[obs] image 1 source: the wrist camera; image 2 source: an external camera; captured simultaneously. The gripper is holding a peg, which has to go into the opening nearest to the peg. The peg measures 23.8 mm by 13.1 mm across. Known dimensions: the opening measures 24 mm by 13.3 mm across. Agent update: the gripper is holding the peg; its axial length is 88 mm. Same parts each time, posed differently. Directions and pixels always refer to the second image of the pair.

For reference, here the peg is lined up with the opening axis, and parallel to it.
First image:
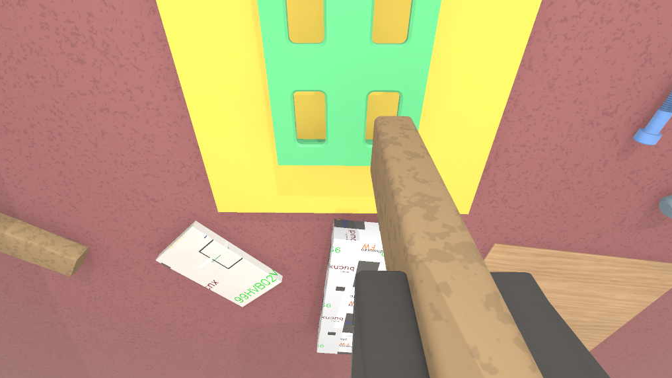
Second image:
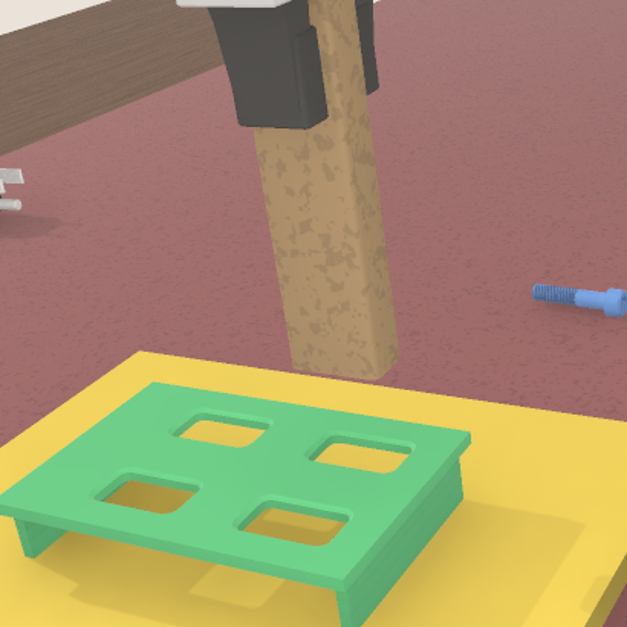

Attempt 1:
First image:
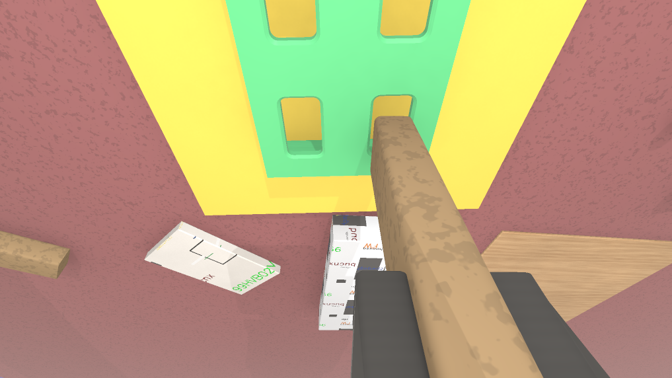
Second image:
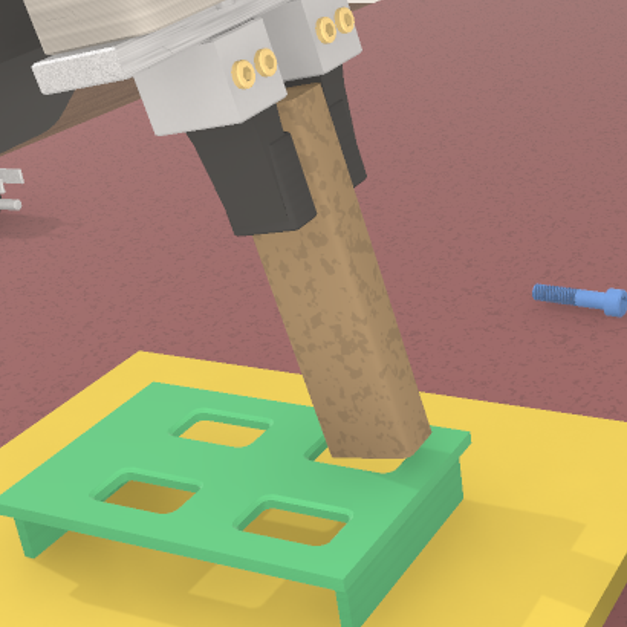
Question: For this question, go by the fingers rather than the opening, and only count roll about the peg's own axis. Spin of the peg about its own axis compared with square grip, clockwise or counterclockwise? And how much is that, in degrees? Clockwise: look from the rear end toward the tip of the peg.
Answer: 0°

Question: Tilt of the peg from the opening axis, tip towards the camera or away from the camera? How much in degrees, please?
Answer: towards, 4°

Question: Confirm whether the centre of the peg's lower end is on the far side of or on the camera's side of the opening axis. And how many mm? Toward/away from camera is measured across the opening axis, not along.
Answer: camera's side, 3.2 mm
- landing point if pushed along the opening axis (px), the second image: [382, 453]
